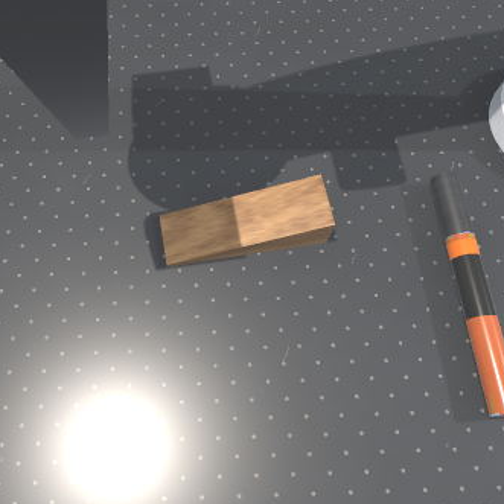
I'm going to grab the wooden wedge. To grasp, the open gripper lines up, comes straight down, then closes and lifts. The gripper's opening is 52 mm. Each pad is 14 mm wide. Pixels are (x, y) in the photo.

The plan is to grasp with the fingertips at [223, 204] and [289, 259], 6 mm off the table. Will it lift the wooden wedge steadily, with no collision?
No.
